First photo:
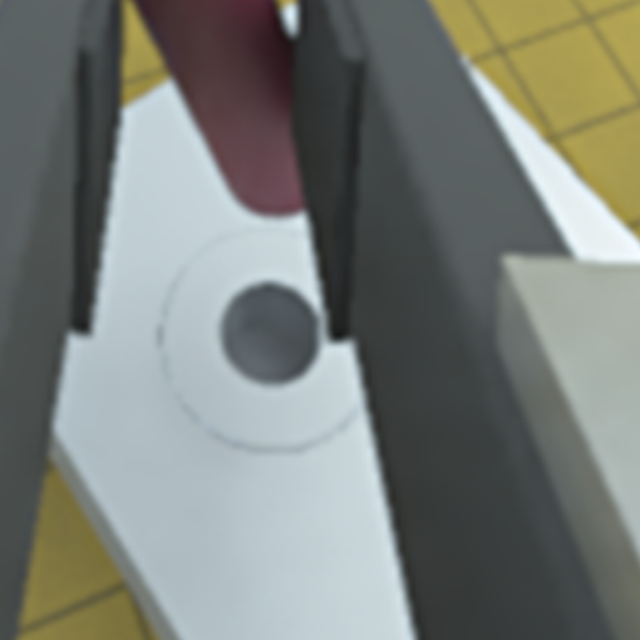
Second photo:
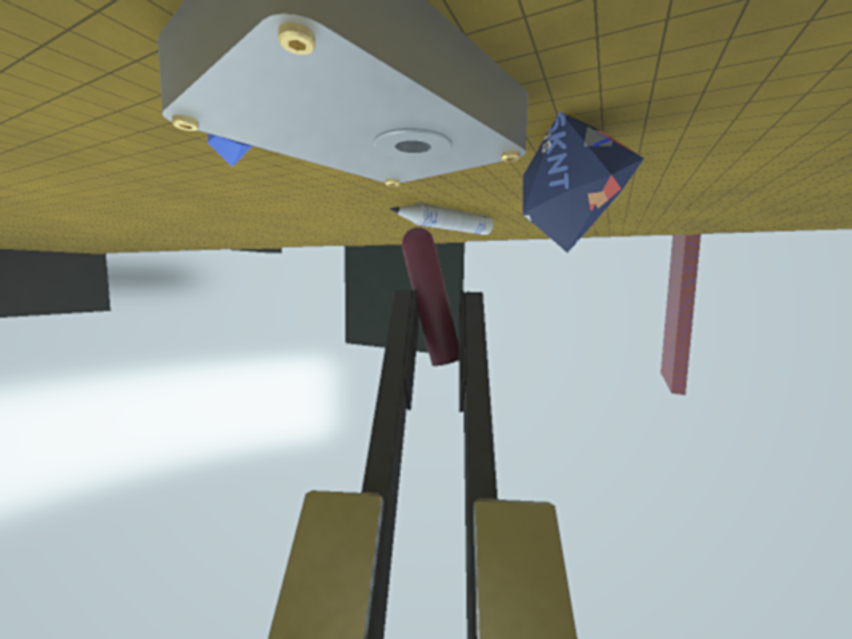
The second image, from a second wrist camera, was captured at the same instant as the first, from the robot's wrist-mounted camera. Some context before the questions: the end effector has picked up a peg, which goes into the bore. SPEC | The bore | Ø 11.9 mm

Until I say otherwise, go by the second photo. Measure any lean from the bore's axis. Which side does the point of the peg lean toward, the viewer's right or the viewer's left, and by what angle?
The viewer's left, 14°
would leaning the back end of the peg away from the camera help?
yes
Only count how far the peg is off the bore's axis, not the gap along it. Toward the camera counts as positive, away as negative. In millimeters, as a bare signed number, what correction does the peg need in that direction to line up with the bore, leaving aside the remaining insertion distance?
6.8
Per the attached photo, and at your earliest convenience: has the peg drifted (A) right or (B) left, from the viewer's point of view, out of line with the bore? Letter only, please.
A
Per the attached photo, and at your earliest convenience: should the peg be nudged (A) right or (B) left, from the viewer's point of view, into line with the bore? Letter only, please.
B
